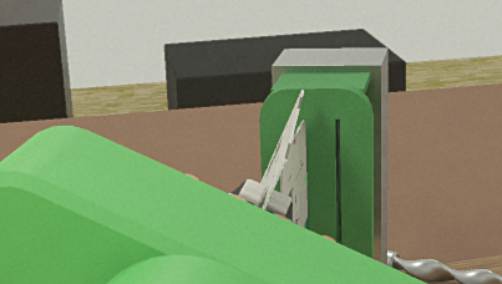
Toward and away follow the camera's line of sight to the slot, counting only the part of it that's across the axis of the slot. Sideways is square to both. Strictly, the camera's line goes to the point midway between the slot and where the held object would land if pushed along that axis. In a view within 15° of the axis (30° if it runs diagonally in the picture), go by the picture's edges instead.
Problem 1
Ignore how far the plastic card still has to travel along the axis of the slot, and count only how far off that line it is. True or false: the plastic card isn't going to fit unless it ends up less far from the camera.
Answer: False
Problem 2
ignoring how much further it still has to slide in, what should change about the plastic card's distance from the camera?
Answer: make it farther
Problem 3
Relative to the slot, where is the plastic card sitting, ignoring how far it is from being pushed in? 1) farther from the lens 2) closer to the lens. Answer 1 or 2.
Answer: 2
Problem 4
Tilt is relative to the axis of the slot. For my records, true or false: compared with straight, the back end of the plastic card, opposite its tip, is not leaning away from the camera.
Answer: True
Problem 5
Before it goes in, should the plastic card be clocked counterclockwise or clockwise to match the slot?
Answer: counterclockwise
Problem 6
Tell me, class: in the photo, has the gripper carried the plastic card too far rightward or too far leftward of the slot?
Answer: It has carried it too far leftward.
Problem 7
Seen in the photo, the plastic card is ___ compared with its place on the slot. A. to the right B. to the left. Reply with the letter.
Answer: B
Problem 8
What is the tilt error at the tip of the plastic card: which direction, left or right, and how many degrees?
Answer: Left, 4°
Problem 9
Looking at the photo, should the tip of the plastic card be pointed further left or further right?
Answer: It should be pointed further right.
